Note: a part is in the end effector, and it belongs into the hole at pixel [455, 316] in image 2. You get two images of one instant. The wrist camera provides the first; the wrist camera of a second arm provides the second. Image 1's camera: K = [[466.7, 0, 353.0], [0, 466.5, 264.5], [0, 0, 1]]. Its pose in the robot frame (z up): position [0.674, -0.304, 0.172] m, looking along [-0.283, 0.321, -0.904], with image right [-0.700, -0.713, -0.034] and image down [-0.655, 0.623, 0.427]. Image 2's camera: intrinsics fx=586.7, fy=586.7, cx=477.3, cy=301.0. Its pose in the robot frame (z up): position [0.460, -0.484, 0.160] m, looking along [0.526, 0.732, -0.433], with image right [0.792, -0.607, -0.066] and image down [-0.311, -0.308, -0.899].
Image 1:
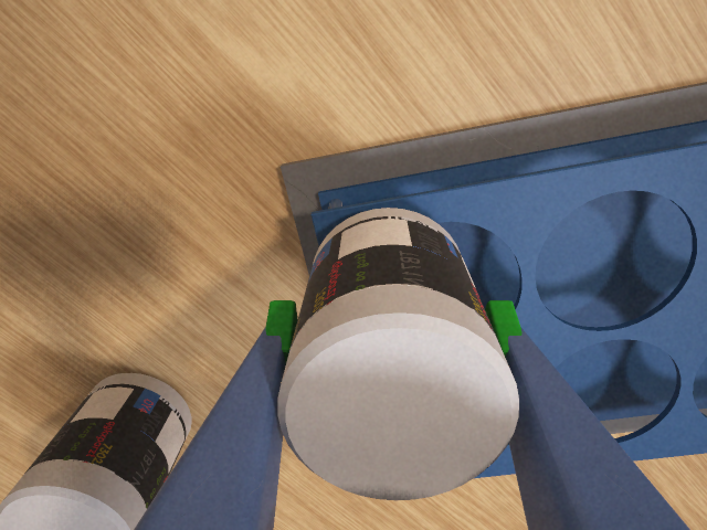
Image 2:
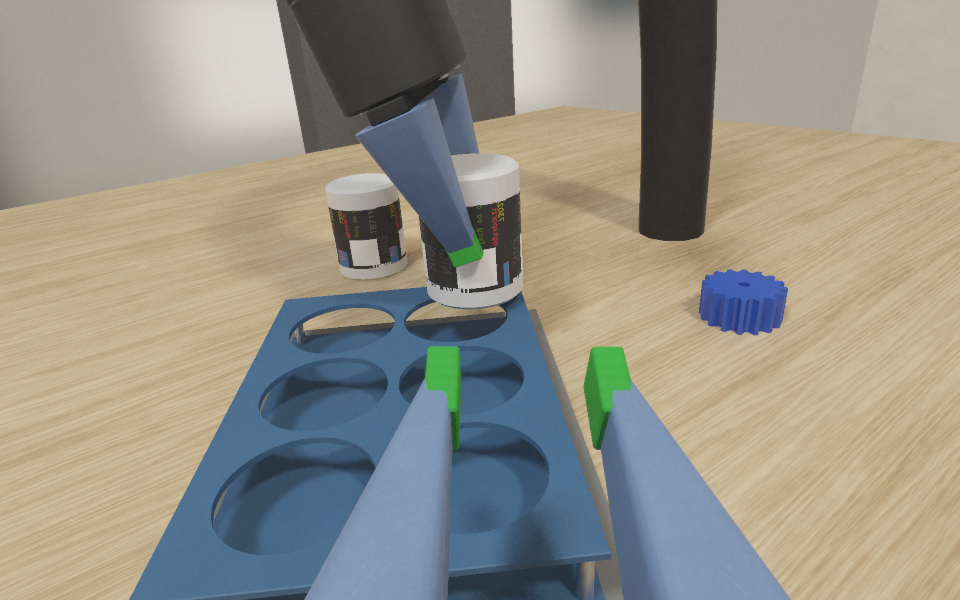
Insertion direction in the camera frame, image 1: [0.03, -0.43, 0.90]
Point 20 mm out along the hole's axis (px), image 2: (452, 278)
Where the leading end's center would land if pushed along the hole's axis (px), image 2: (476, 297)
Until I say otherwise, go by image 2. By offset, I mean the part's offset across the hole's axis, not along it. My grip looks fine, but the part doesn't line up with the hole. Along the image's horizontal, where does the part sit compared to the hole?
To the right of it.
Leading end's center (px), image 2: (475, 289)
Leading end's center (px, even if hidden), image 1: (387, 277)
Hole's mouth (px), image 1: (446, 291)
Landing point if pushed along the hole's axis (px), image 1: (386, 271)
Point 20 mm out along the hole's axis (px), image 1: (455, 323)
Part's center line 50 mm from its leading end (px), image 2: (468, 195)
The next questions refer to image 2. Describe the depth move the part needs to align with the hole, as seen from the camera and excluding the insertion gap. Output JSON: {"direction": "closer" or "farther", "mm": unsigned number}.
{"direction": "closer", "mm": 19}
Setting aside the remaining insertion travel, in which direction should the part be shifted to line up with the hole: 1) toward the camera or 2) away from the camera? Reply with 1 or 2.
1
